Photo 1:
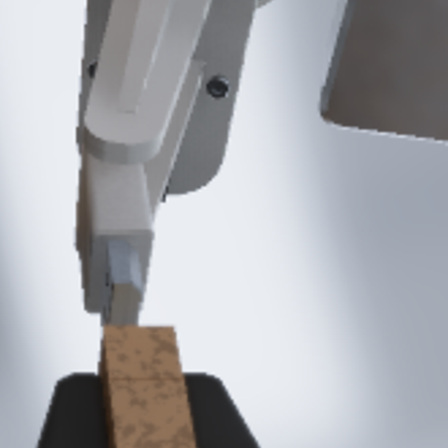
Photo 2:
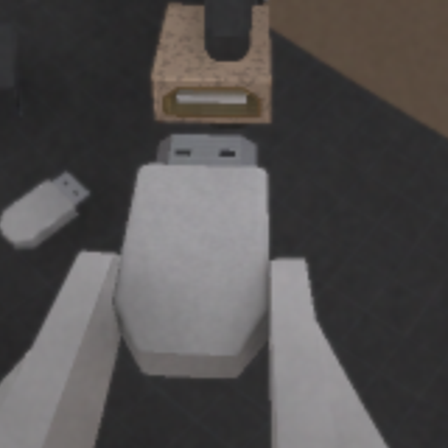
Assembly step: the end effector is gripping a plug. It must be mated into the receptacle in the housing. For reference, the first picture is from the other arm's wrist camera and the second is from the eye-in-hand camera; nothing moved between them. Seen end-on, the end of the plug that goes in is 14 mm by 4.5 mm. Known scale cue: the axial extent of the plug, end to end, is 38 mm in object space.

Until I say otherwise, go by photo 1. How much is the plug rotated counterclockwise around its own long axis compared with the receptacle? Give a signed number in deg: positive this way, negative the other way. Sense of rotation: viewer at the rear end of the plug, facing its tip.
0
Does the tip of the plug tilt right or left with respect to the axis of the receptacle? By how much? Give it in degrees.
0 degrees
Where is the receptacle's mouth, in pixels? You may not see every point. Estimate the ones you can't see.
(130, 371)
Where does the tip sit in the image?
(123, 318)
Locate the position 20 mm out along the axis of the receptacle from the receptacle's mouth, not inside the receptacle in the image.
(117, 273)
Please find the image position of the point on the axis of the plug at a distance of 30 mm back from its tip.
(107, 188)
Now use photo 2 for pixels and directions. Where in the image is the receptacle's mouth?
(211, 102)
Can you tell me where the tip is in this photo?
(207, 145)
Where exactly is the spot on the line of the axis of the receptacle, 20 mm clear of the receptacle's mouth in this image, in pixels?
(203, 190)
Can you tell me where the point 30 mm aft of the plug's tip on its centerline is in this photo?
(192, 311)
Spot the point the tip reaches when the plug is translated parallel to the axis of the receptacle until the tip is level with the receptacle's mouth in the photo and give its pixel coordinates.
(211, 102)
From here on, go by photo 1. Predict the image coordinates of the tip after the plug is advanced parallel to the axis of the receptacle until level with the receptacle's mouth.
(130, 372)
